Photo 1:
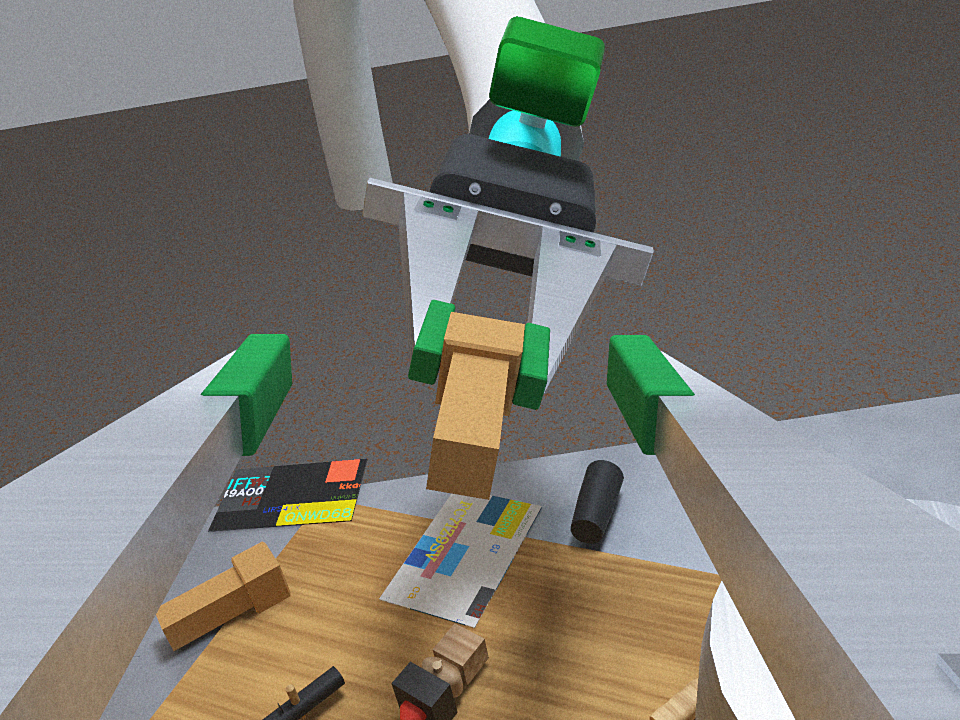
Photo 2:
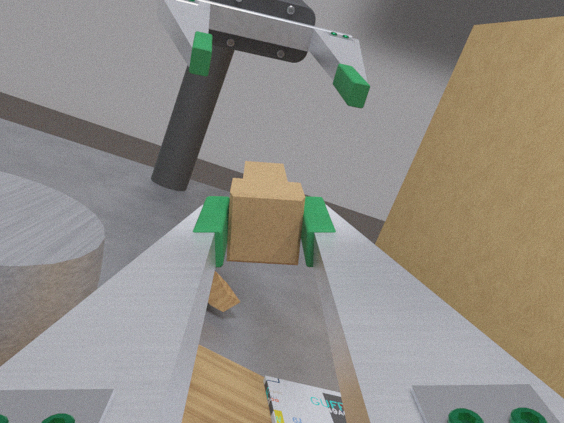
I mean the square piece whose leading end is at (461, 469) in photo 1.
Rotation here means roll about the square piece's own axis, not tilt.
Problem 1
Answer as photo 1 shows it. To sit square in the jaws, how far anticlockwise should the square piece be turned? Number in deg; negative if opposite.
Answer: -4.1
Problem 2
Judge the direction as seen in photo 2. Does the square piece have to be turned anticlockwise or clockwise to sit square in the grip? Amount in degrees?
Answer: Anticlockwise, 4.1°
